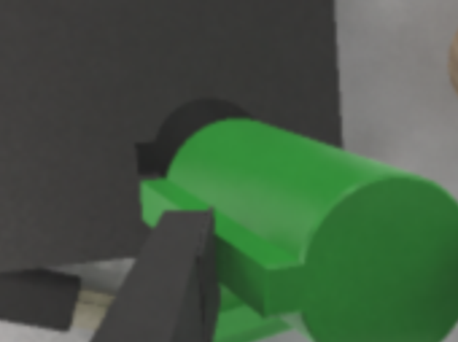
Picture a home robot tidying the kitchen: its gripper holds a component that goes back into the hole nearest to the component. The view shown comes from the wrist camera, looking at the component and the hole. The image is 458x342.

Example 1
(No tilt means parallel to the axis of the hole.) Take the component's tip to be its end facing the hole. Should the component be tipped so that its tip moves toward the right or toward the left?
Its tip should move toward the right.
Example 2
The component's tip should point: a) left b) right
b
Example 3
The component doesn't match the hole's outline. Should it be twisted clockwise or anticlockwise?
anticlockwise
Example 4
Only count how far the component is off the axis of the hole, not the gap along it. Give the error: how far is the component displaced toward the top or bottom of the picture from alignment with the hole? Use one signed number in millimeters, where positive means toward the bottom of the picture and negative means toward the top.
-4.8 mm
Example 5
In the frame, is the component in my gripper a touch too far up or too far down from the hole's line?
up
